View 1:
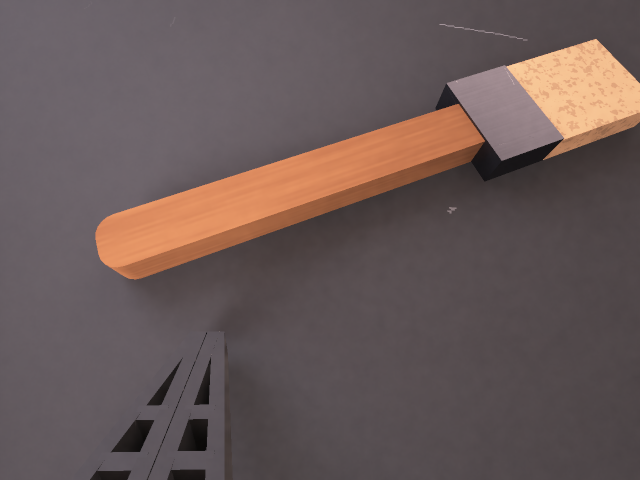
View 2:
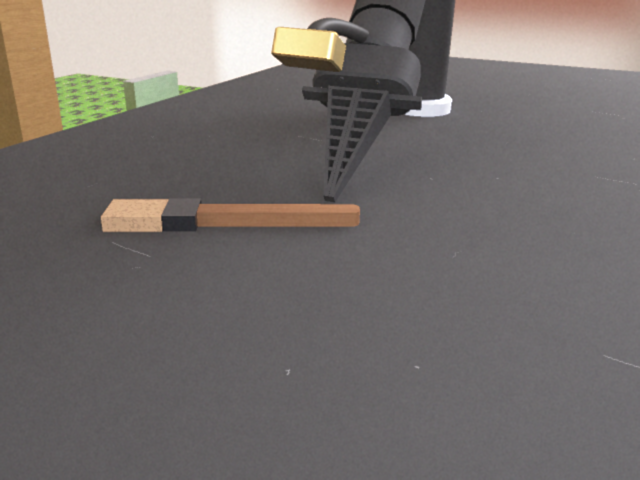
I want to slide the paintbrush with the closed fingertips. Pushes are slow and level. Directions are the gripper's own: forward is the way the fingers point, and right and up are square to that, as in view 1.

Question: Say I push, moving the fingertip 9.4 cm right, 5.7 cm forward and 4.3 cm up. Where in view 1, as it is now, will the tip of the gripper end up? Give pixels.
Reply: (487, 140)

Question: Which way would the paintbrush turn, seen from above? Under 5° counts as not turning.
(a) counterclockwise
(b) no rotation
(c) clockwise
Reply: b
